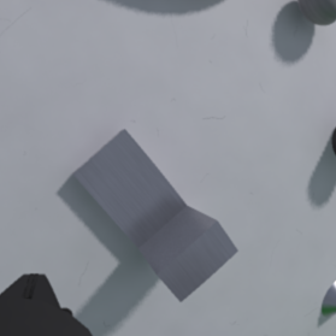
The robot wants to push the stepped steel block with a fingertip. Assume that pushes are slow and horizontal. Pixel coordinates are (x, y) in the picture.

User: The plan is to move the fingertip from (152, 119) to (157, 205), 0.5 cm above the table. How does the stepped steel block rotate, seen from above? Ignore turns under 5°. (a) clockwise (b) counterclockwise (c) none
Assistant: b
